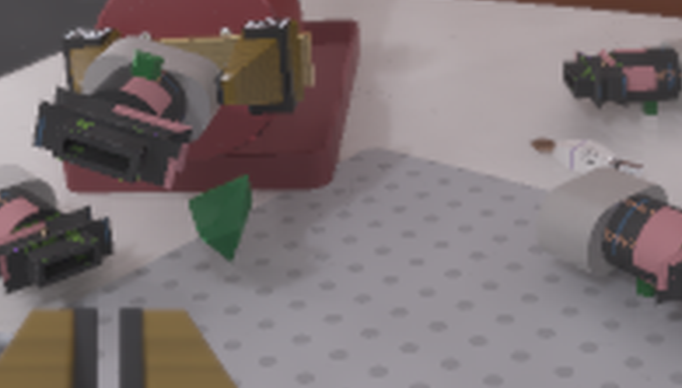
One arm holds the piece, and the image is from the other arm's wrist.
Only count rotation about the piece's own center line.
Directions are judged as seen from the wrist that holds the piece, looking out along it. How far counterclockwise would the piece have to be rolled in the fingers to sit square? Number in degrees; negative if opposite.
-20
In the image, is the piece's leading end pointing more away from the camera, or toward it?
Toward
